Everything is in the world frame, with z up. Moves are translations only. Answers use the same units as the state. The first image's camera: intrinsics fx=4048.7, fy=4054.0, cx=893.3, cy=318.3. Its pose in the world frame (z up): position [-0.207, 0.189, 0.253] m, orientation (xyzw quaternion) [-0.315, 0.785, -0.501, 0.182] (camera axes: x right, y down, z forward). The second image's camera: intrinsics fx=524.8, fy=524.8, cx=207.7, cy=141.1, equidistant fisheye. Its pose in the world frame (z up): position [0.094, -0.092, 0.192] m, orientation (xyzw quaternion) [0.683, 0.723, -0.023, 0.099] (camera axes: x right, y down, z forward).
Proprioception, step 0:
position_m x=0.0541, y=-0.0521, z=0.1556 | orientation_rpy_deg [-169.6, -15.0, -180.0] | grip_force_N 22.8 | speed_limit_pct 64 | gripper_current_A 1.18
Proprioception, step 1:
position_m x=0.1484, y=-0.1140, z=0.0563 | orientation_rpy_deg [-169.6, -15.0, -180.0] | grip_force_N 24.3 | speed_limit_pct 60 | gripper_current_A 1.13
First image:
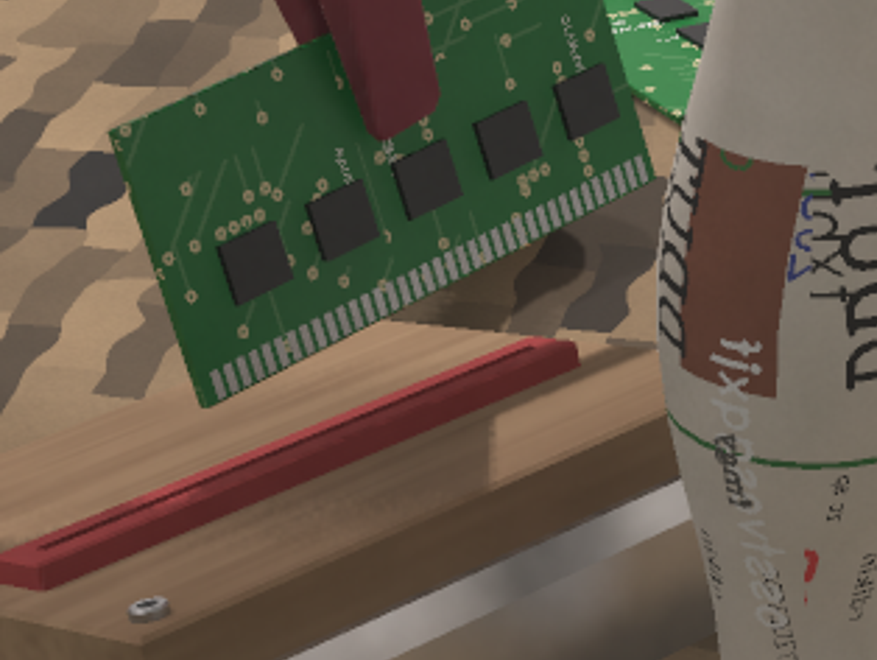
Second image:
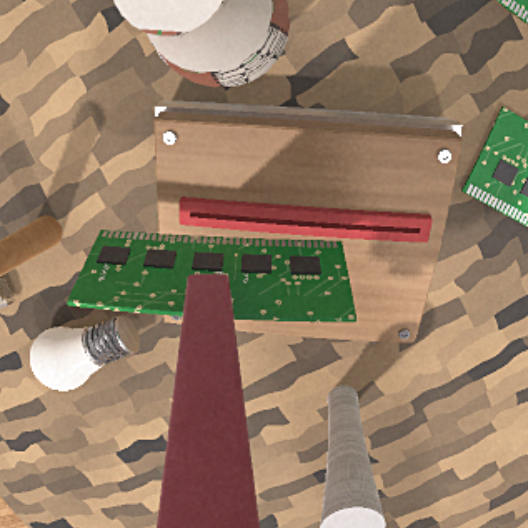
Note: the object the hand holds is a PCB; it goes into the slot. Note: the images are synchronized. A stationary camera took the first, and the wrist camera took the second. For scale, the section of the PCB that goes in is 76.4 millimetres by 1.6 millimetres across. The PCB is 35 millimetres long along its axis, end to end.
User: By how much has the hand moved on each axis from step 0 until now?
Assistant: x=0.0943, y=-0.0619, z=-0.0993
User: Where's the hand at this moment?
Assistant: x=0.1484, y=-0.1140, z=0.0563
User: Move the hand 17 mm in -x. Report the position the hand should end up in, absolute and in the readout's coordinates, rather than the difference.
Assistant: x=0.1314, y=-0.1140, z=0.0563
